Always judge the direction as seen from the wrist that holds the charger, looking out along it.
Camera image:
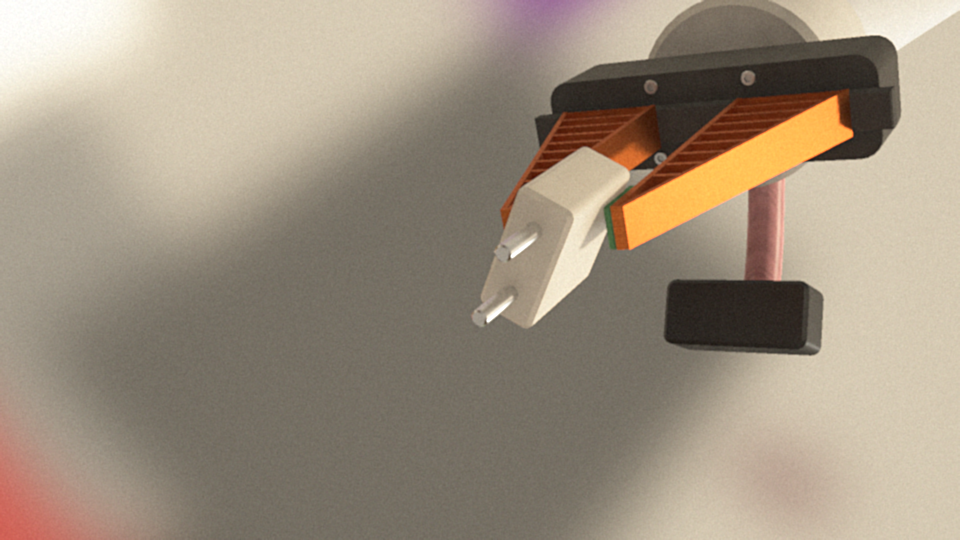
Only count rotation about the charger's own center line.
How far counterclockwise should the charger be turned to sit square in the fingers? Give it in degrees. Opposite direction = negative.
-31

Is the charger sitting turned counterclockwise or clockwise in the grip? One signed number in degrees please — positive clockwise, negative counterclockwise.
-31
